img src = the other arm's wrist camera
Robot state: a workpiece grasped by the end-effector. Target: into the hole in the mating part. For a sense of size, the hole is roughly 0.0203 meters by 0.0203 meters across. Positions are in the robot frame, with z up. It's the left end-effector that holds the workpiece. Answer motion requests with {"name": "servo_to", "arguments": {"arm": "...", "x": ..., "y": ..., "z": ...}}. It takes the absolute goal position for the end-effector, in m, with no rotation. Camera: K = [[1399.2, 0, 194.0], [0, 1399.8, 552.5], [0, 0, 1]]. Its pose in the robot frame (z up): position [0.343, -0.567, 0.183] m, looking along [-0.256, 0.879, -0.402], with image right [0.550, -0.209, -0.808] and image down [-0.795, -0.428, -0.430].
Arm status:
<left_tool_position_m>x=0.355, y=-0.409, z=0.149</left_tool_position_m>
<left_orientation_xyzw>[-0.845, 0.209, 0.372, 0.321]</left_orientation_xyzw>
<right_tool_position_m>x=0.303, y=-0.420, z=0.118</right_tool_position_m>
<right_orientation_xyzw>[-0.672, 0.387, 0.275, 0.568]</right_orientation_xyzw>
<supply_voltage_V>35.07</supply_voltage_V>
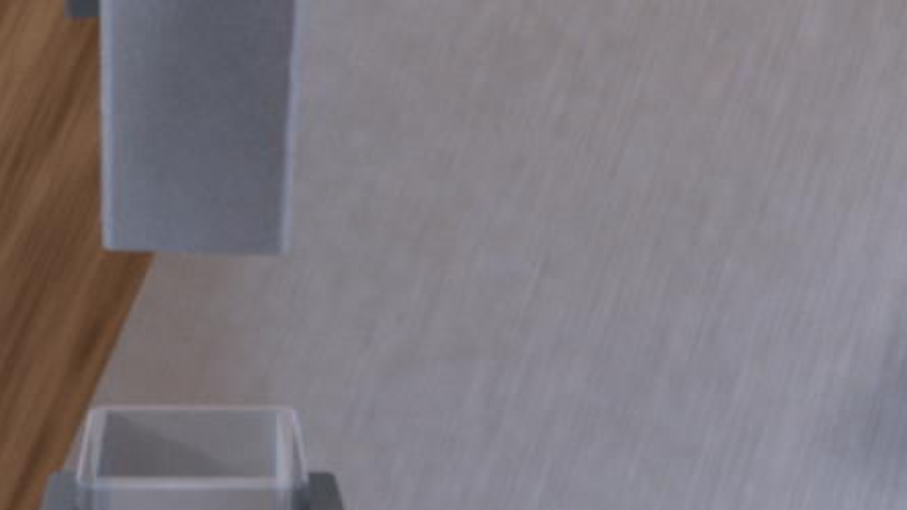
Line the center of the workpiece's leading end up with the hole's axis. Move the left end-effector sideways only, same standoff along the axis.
{"name": "servo_to", "arguments": {"arm": "left", "x": 0.353, "y": -0.420, "z": 0.151}}
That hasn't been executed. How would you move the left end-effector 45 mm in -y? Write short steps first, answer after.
Now at x=0.355, y=-0.409, z=0.149
Move by x=0.000, y=-0.045, z=0.000
x: 0.355 + 0.000 = 0.355
y: -0.409 - 0.045 = -0.454
z: 0.149 + 0.000 = 0.149
So: {"name": "servo_to", "arguments": {"arm": "left", "x": 0.355, "y": -0.454, "z": 0.149}}
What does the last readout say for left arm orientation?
[-0.845, 0.209, 0.372, 0.321]
